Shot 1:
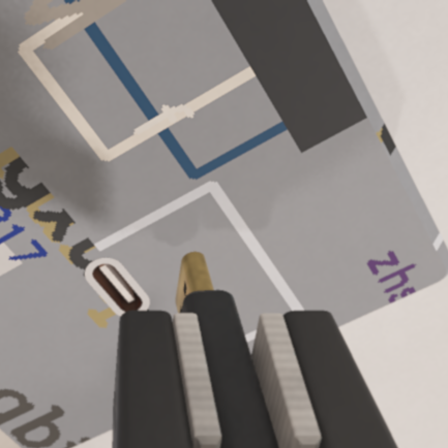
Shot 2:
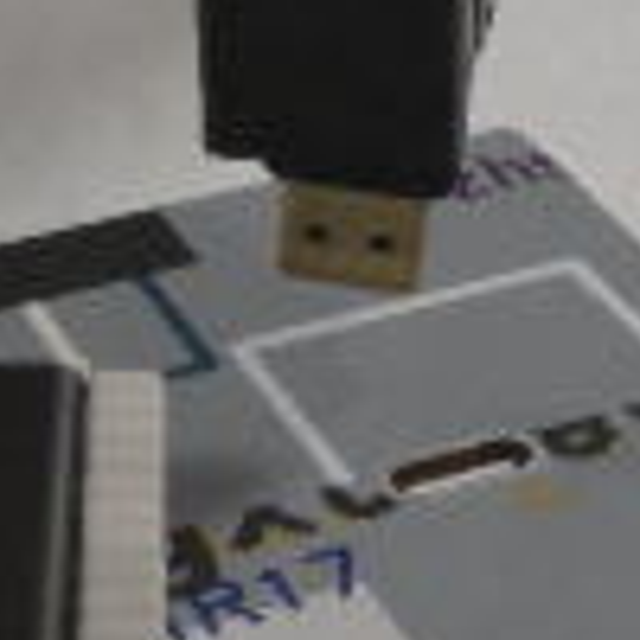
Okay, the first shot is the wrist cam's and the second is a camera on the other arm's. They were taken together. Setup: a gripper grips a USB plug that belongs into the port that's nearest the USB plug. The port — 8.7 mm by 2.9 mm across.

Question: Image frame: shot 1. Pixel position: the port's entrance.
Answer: (117, 288)
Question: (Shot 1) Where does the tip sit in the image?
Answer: (189, 278)
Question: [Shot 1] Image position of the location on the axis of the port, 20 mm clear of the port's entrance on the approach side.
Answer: (133, 415)
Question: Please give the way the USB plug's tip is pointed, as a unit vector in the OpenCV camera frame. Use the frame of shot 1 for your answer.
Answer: [-0.06, -0.71, 0.70]
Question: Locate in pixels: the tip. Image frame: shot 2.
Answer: (346, 278)
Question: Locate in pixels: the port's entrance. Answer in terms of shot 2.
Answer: (461, 466)
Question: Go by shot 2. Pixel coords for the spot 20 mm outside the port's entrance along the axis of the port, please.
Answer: (478, 160)
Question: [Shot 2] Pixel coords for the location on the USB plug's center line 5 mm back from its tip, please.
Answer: (355, 202)
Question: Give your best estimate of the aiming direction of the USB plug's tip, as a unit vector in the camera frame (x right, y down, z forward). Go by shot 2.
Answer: [-0.07, 0.85, 0.53]
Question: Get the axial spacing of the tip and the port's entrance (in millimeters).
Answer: 7.5
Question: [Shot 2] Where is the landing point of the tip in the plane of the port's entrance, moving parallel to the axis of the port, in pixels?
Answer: (343, 386)
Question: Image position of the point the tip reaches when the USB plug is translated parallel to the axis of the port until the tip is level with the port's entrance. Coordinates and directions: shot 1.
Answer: (179, 236)
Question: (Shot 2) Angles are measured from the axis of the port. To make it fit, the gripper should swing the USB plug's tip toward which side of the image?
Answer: Right
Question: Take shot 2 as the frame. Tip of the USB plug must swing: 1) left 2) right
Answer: 2
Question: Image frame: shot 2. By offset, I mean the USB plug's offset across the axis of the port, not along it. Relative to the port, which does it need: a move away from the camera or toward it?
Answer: toward
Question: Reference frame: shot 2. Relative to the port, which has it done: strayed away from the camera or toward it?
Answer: away
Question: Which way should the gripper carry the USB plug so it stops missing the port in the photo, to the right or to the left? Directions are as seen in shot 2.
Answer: It should carry it to the right.
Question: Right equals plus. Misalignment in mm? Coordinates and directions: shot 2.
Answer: -6.9 mm
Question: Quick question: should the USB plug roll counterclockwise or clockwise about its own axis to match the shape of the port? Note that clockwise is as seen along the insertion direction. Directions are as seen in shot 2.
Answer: counterclockwise
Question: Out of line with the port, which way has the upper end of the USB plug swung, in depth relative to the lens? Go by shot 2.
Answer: Away from the lens
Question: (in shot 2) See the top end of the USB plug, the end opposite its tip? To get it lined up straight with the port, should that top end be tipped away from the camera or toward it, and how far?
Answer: Toward the camera, 2 degrees.
